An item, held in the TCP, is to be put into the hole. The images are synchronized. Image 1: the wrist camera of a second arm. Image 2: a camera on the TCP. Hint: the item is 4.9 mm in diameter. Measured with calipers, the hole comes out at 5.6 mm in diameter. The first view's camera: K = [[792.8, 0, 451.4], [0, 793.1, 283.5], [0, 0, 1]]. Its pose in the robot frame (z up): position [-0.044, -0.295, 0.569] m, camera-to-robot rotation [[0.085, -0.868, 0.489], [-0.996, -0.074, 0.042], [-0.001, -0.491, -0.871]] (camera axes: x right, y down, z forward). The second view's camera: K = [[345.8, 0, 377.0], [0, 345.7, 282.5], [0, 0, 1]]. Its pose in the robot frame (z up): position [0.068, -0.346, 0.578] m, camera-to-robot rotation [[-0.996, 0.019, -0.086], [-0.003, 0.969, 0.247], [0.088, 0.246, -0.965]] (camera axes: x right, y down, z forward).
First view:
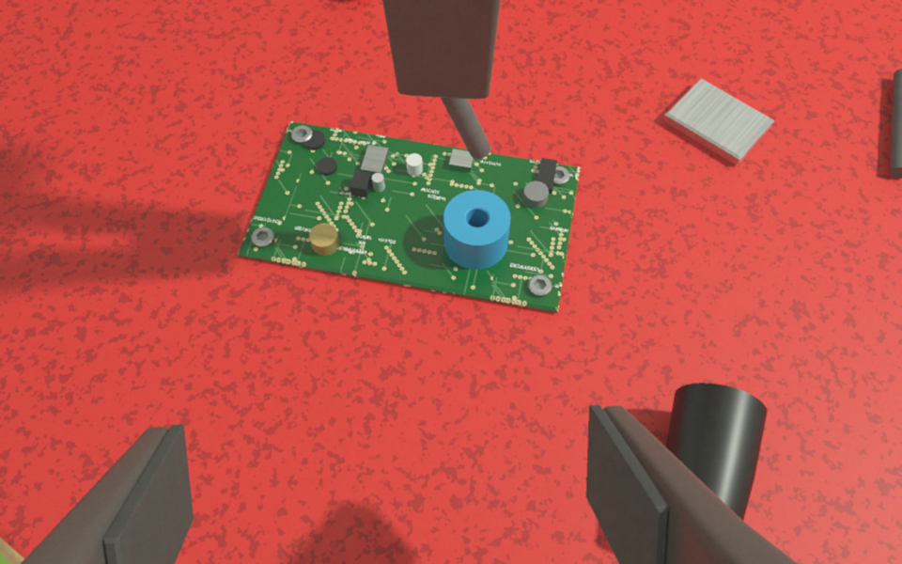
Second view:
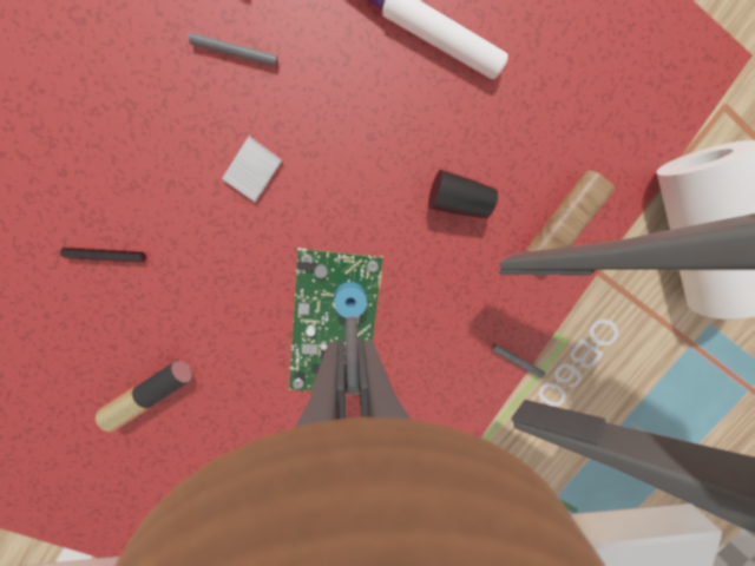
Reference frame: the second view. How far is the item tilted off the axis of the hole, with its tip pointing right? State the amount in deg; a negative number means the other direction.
1.2
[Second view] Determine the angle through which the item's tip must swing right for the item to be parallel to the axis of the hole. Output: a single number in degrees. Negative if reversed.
-1.2
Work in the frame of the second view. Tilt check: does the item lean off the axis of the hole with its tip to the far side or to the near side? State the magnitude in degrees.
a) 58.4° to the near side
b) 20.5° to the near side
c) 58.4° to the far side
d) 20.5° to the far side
b
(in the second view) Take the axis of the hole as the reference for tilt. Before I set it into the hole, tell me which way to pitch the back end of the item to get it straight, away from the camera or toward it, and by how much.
Toward the camera by 20.5°
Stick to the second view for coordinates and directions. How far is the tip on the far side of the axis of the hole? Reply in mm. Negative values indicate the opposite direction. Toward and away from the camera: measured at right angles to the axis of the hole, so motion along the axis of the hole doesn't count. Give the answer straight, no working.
0
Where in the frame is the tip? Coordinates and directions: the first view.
[480, 150]
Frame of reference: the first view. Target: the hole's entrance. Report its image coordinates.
[477, 217]
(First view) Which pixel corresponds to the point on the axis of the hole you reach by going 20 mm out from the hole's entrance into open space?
[479, 167]
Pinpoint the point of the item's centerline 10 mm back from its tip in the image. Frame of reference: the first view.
[465, 120]
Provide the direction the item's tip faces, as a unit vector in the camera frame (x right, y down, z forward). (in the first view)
[0.35, 0.50, 0.79]
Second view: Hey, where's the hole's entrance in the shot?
[350, 302]
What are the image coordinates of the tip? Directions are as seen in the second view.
[351, 320]
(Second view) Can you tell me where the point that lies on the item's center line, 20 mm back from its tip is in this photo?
[351, 353]
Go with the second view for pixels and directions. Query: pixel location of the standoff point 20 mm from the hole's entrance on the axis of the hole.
[351, 316]
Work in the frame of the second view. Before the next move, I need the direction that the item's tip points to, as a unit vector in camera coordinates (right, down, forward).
[-0.07, -0.57, 0.82]
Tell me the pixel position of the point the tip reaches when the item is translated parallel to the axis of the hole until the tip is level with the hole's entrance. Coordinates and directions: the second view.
[350, 302]
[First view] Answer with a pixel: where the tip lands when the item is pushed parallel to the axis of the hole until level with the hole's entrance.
[477, 217]
